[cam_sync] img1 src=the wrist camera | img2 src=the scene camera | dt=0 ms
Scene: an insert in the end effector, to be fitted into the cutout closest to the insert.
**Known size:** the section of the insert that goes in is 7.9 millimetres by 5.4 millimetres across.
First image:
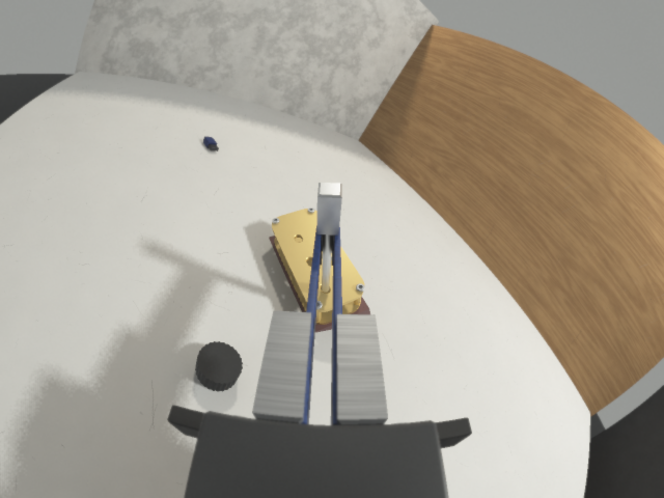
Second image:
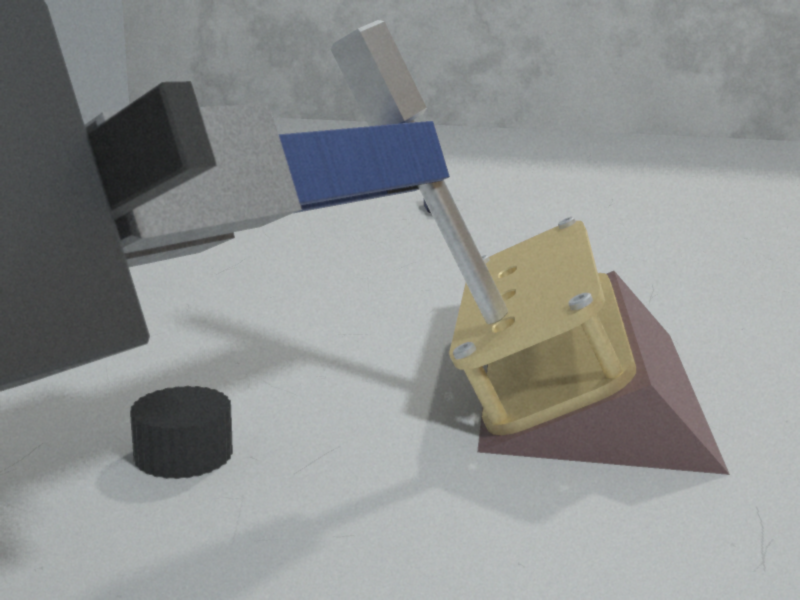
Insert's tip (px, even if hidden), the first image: [325, 287]
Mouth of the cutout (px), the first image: [325, 288]
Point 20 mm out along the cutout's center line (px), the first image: [326, 272]
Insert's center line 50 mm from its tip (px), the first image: [327, 239]
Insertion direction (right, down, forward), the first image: [-0.04, 0.64, 0.76]
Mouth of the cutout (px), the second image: [503, 324]
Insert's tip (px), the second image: [498, 318]
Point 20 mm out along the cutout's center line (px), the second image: [472, 261]
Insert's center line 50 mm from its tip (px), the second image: [417, 155]
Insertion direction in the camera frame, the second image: [0.45, 0.86, 0.22]
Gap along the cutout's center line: 3 mm
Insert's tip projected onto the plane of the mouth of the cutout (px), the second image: [502, 326]
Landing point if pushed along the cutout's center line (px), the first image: [325, 289]

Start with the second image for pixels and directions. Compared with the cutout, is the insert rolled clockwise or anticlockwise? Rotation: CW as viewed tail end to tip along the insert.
Clockwise

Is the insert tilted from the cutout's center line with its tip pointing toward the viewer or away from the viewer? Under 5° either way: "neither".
neither
